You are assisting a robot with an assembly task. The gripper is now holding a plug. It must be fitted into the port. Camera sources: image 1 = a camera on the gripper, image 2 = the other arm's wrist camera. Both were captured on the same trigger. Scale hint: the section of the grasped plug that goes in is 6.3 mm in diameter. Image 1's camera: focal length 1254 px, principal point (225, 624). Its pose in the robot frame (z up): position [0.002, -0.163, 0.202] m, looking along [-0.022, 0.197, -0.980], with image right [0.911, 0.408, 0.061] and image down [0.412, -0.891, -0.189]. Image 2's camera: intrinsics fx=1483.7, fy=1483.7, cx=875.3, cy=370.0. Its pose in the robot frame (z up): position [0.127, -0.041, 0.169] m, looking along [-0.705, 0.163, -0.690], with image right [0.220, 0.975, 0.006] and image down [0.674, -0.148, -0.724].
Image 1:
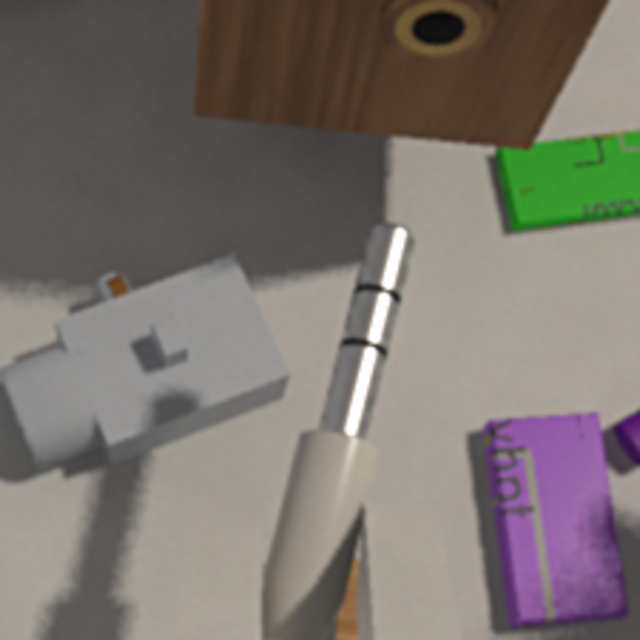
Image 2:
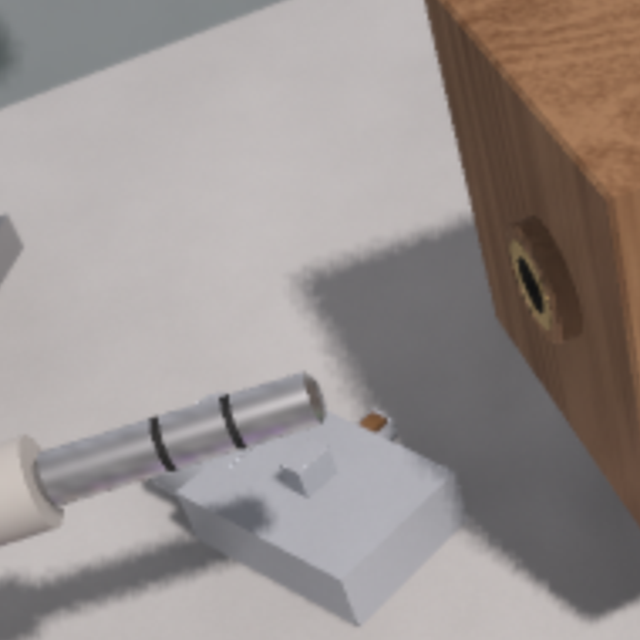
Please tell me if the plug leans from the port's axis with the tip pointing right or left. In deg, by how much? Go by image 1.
right, 11°
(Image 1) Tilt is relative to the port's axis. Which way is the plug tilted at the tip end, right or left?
Right
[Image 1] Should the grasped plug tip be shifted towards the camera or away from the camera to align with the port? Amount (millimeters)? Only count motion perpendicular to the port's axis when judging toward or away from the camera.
towards, 7 mm
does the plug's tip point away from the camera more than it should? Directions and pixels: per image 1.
no
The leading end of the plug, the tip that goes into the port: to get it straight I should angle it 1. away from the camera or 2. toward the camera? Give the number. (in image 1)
1
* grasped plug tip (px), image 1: (393, 232)
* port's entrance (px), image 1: (438, 28)
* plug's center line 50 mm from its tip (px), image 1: (301, 594)
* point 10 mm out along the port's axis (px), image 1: (435, 97)
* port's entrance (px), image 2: (531, 285)
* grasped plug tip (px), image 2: (320, 395)
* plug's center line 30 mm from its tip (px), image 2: (41, 481)
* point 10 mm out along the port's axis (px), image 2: (448, 316)
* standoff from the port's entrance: 25 mm
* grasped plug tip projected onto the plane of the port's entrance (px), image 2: (529, 316)
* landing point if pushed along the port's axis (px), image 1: (401, 60)
